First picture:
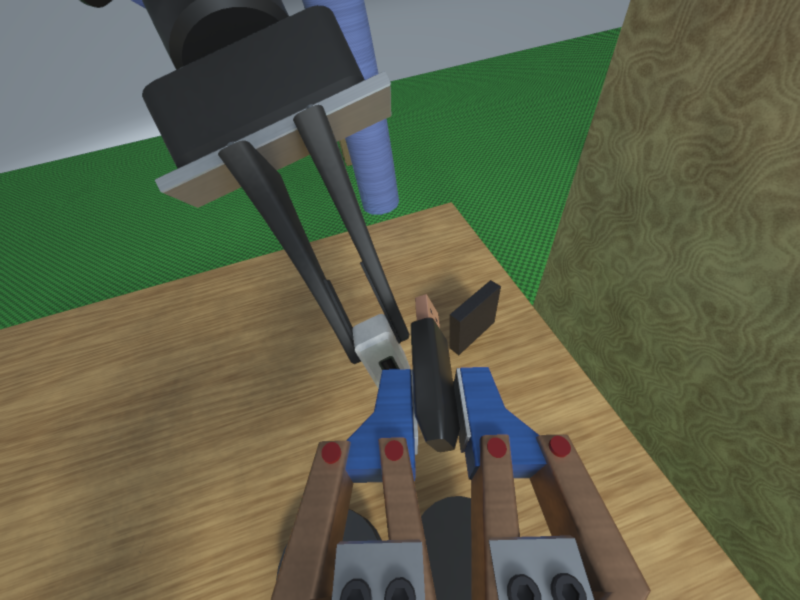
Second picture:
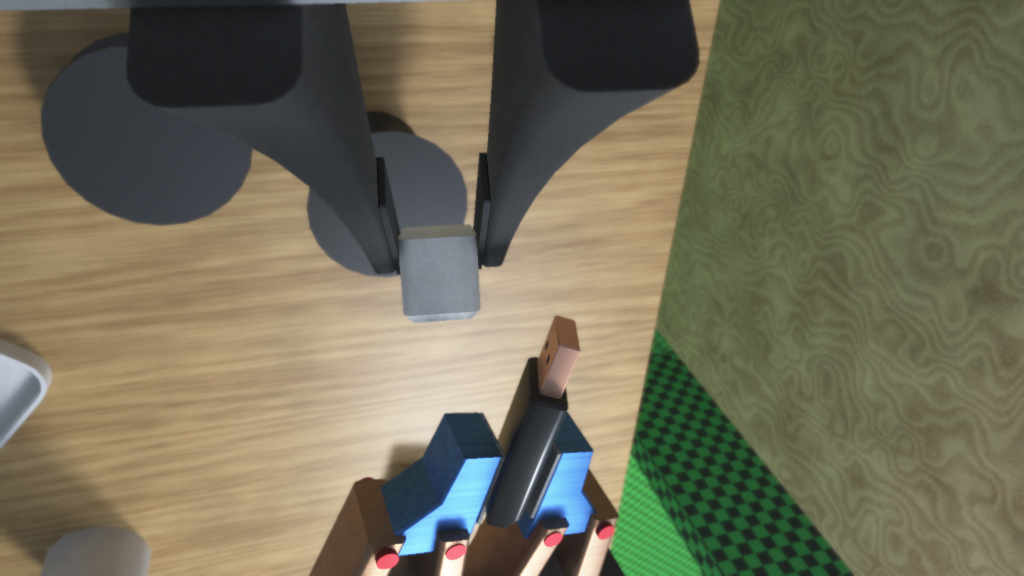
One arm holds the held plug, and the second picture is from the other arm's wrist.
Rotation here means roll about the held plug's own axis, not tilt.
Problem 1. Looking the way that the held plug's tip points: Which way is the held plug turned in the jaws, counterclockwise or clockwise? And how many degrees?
counterclockwise, 23 degrees
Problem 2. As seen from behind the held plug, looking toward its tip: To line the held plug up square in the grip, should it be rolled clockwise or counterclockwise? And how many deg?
clockwise, 23 degrees
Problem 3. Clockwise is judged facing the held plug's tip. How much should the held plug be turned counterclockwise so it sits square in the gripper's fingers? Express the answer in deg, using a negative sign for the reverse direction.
23
